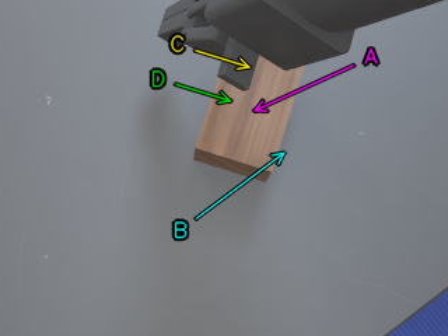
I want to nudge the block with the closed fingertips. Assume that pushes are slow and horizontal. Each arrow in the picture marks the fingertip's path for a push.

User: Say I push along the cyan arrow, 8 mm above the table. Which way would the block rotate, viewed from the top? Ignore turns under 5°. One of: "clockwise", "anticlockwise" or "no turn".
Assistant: anticlockwise
